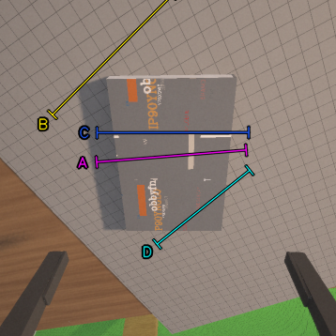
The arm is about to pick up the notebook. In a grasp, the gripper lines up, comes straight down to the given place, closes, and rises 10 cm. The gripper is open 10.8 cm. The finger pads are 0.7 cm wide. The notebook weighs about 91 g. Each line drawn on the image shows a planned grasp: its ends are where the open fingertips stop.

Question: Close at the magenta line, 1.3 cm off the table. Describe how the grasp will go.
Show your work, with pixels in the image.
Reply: Open fingertips: [96, 162] and [246, 150]
Way in: clear.
Between the pads: nothing. They close 0.2 cm short of it.
Answer: The fingers miss it, and close on air.
